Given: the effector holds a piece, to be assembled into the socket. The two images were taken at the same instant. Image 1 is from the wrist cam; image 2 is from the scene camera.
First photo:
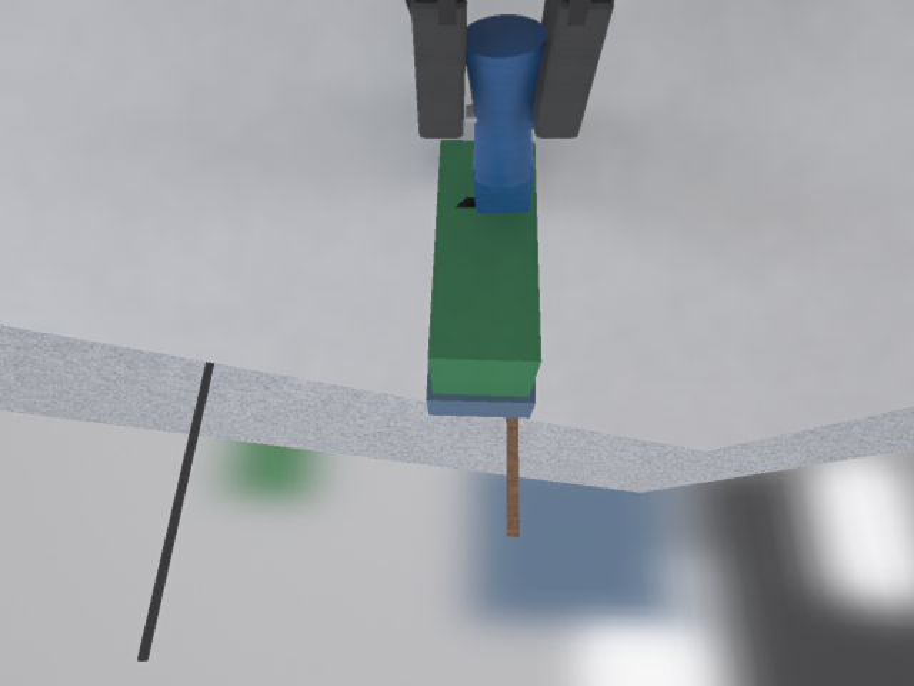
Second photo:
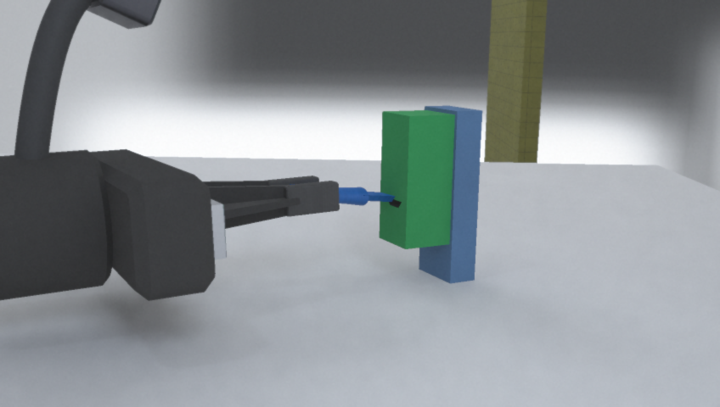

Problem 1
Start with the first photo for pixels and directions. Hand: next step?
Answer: Swing the piece's tail end 3 deg right and 7 deg farther from the camera, pivoting on its tip. Move the piece 6 mm left and 2 mm farther from the camera. Then slide it straight in.
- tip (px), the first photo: (502, 207)
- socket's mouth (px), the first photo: (482, 202)
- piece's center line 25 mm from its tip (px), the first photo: (502, 150)
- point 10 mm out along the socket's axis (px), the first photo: (483, 178)
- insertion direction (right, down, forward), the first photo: [0.01, 0.40, 0.92]
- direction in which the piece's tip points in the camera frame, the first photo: [0.08, 0.29, 0.95]
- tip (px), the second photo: (387, 197)
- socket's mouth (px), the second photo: (394, 203)
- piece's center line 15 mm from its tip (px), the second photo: (364, 196)
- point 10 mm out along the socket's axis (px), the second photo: (377, 204)
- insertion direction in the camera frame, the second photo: [0.88, -0.07, 0.46]
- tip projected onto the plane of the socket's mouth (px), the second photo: (388, 197)
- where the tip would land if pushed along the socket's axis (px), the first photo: (502, 209)
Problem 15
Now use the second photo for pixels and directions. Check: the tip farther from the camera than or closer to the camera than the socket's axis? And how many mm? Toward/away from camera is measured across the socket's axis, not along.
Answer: 5 mm farther
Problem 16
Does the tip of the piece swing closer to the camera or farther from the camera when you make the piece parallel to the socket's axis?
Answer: closer
